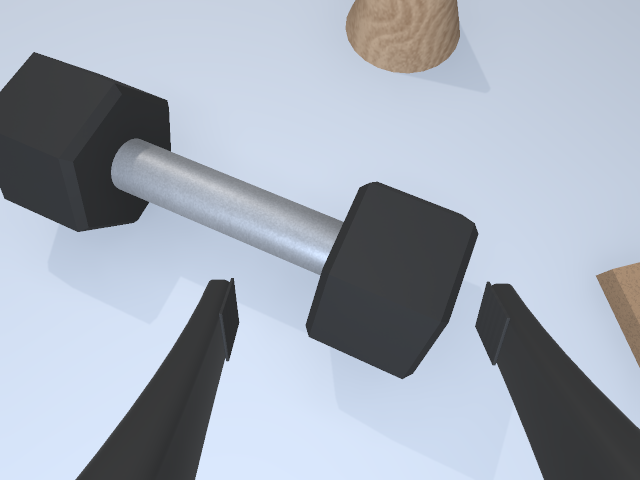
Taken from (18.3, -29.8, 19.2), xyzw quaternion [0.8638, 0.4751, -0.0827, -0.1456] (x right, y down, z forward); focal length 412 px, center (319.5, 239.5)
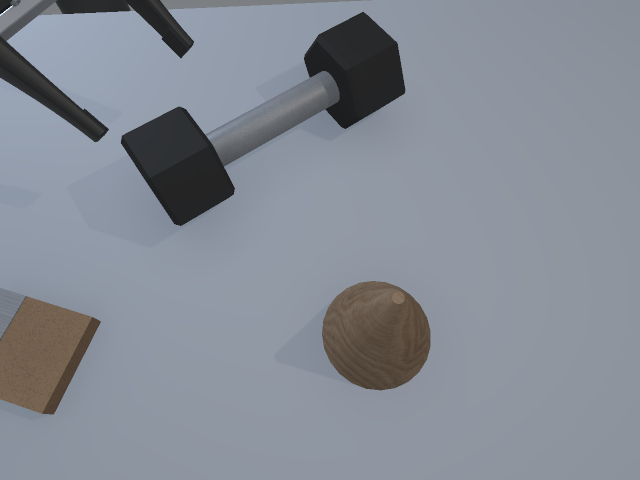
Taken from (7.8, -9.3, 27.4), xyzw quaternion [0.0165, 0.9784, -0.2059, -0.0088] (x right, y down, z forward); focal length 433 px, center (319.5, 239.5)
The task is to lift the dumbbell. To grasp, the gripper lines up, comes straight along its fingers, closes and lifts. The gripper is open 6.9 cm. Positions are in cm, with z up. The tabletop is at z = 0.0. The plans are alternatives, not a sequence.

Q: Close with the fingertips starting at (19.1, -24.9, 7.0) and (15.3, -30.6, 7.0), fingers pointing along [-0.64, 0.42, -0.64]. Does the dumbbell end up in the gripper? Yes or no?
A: No

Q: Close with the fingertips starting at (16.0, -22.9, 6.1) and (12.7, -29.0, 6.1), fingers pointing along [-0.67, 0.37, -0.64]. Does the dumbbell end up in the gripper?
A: No
